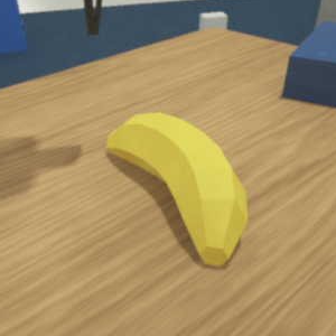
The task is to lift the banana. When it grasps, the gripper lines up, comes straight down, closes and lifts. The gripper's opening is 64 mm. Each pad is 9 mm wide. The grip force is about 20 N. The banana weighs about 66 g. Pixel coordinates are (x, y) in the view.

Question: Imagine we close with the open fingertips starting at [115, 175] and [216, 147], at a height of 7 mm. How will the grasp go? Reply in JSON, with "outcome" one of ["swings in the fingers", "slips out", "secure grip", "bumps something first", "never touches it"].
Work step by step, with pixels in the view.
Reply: Way in: clear.
The fingers overlap it by 23 mm from their tips.
Width at the pads: 37 mm
Once gripped, the pads press on it about 10° from head-on.
Weight: about 66 g
Center of mass: [178, 165], 15 mm horizontally from the middle of where it's gripped
The pads can hold that.
Answer: {"outcome": "secure grip"}
